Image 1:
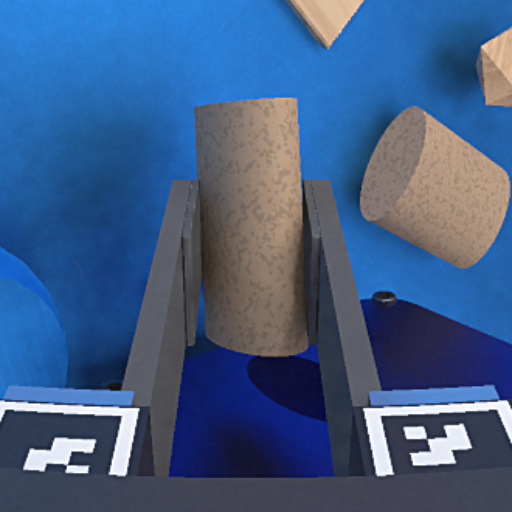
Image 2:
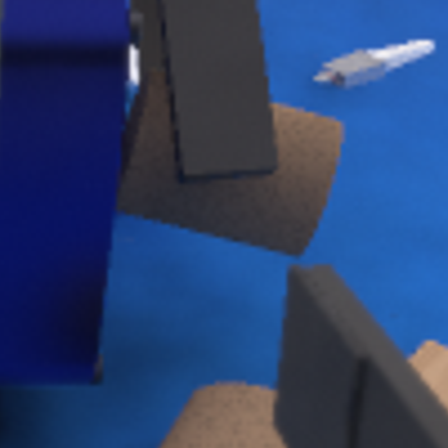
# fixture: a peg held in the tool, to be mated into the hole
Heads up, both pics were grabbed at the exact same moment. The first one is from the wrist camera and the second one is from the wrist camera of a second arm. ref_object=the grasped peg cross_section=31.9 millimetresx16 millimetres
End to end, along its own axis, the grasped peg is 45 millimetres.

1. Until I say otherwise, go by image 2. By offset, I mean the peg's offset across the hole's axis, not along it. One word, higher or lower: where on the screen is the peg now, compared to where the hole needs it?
higher
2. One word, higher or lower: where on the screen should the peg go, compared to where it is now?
lower
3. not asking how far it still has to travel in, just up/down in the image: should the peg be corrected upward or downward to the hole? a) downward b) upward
a
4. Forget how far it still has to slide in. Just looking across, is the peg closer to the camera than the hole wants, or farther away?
farther away
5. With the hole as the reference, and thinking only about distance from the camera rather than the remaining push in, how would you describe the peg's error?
Further from the camera than the target
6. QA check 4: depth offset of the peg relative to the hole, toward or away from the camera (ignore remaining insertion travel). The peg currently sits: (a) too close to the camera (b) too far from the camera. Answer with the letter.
b
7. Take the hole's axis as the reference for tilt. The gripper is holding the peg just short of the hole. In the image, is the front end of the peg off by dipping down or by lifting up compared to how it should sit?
up
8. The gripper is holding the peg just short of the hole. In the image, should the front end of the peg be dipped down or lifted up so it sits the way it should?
down
